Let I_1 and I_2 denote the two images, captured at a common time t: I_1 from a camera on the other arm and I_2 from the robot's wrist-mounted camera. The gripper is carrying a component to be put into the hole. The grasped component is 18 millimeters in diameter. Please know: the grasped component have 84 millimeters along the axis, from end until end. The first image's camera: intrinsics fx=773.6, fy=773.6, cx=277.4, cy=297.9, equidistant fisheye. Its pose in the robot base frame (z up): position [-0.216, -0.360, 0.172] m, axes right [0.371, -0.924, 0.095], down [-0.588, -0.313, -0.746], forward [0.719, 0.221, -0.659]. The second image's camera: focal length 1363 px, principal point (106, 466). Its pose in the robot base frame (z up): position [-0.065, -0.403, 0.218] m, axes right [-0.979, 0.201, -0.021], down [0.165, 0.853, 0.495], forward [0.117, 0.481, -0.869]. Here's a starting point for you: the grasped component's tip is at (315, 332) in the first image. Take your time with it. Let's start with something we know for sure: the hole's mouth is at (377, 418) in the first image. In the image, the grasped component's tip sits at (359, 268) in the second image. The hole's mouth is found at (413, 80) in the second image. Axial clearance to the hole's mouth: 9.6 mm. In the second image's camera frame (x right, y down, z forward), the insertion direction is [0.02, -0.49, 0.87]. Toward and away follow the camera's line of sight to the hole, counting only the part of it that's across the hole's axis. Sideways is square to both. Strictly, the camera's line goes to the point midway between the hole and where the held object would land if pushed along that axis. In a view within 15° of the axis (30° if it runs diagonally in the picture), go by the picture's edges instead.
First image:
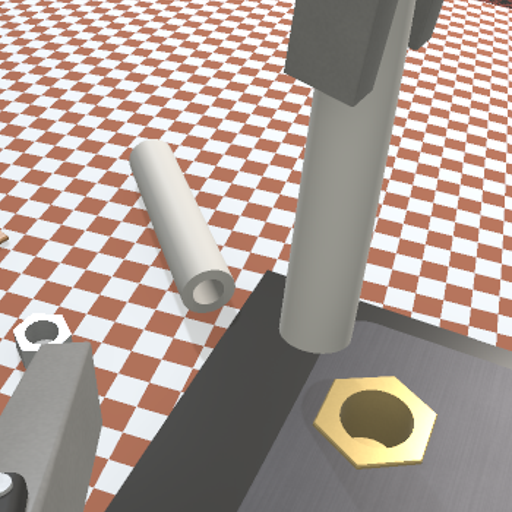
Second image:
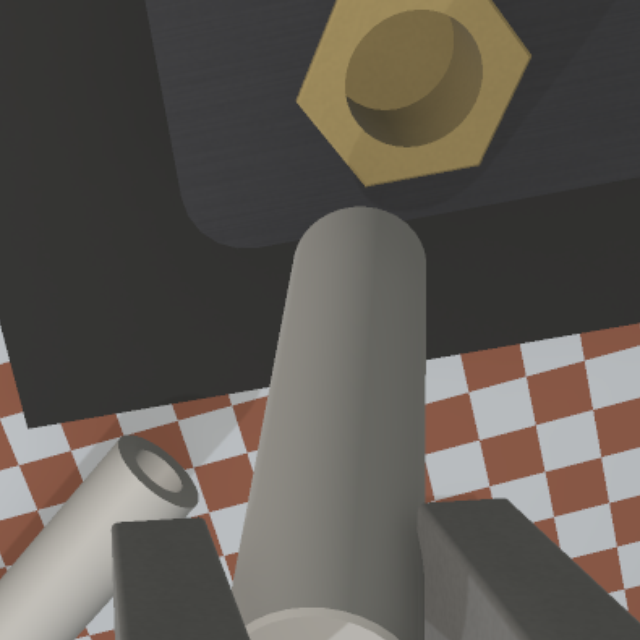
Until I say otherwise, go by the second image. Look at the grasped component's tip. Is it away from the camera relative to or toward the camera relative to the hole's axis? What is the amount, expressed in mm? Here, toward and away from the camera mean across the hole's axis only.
Away, 16.5 mm
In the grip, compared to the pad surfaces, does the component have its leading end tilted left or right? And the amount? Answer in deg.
Right, 16 degrees
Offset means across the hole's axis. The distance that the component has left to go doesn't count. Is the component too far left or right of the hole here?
left
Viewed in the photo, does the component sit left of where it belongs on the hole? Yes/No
Yes
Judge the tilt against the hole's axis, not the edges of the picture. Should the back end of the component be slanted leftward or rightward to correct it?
It should be slanted rightward.
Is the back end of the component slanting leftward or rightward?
It slants leftward.
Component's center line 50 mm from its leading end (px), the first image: (348, 139)
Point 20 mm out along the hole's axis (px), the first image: (393, 360)
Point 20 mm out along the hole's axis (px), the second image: (442, 120)
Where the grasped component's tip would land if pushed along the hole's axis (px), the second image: (349, 243)
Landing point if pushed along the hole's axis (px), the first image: (310, 359)
